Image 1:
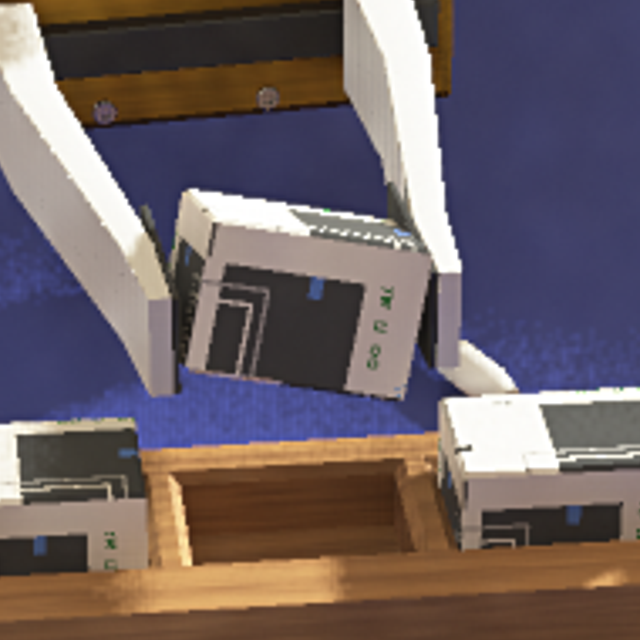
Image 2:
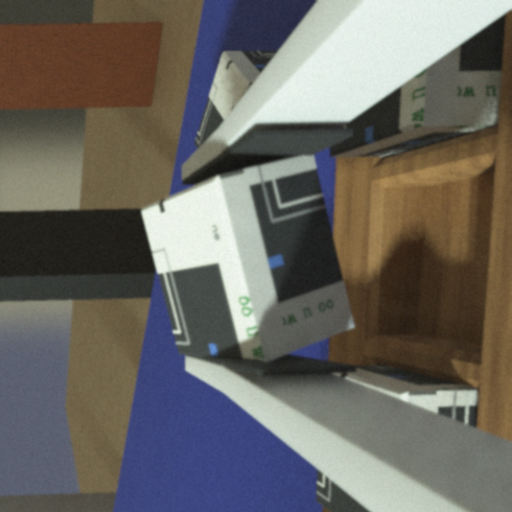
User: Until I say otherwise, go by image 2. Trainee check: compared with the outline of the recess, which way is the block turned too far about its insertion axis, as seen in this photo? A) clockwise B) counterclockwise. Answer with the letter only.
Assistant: B

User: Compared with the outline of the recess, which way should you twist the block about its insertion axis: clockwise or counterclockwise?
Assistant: Twist it clockwise.

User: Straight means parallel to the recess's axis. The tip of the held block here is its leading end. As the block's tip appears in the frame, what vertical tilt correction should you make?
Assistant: Tip tilted down

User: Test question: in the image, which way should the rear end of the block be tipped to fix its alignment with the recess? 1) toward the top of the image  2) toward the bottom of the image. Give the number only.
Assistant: 1

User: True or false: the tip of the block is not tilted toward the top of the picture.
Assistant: False

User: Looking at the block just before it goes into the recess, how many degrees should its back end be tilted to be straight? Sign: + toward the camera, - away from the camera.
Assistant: -18°

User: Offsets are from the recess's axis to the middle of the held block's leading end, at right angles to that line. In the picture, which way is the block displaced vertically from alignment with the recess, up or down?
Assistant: Up

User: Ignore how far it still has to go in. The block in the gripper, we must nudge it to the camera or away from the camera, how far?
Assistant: To the camera, 3.2 mm.

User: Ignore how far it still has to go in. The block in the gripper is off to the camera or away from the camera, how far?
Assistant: Away from the camera, 3.2 mm.

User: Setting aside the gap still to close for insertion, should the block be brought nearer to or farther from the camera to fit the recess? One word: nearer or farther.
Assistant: nearer
